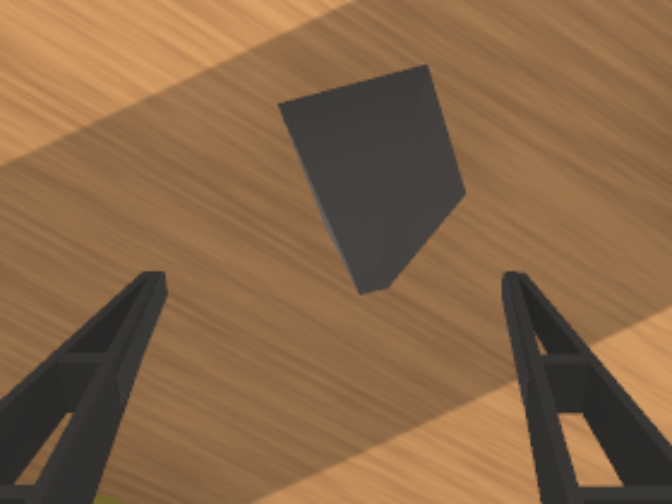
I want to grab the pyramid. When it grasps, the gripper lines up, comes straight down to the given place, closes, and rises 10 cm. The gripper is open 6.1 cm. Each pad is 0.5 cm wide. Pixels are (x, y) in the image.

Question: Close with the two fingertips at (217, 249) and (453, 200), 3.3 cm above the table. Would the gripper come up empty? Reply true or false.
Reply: false
